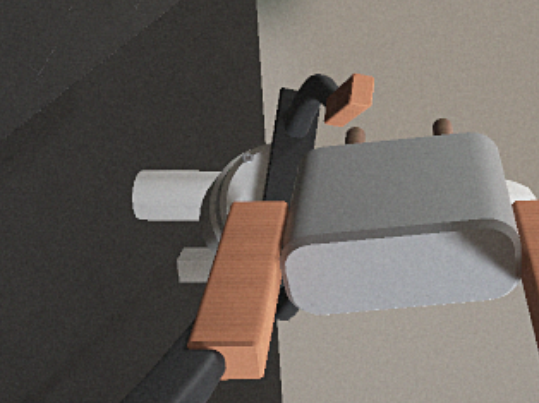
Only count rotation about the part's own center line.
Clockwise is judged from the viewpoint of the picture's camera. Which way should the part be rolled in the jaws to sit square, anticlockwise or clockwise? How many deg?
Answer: clockwise, 7 deg
